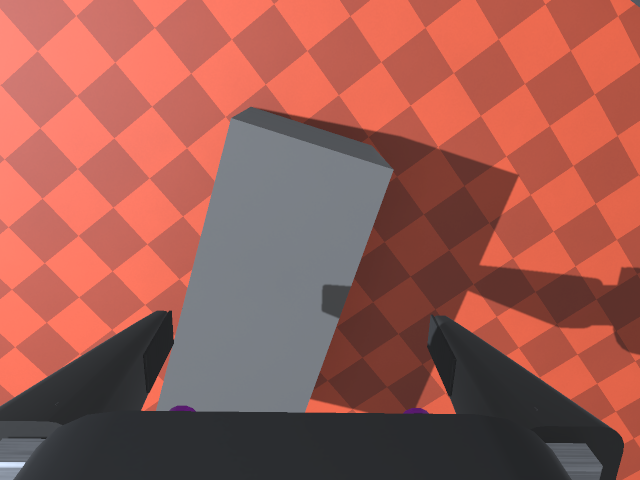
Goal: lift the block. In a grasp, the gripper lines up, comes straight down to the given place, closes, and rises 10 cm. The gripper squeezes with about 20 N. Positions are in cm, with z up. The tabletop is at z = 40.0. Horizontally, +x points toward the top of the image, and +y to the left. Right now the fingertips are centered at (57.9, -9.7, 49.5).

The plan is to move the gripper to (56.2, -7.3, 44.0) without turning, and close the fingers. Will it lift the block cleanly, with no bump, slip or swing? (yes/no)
no

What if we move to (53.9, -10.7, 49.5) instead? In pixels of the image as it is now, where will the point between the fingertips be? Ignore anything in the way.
(336, 450)

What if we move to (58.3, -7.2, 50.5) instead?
(198, 336)
